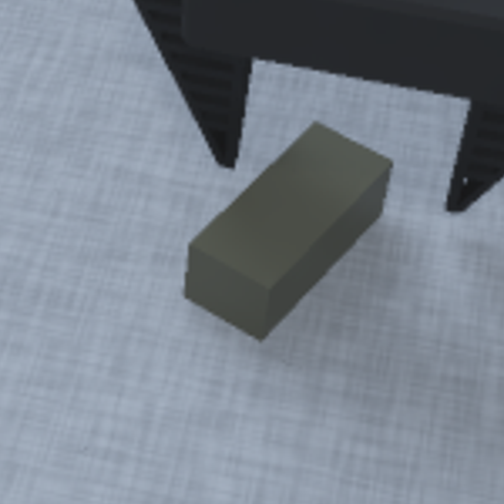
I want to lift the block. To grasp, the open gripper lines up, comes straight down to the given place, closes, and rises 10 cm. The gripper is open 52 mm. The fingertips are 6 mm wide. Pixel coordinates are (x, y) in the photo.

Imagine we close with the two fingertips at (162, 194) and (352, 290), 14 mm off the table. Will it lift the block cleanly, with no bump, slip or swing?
Yes.
